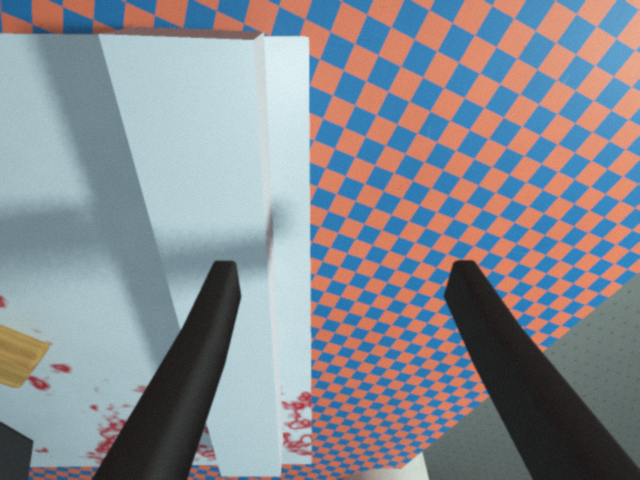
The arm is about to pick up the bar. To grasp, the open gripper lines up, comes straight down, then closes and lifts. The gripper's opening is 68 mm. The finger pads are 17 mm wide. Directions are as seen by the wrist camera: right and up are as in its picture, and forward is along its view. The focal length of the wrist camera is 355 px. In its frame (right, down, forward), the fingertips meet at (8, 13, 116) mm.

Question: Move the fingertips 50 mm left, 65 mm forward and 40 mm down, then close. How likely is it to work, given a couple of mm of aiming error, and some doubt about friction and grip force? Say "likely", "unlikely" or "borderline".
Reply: likely
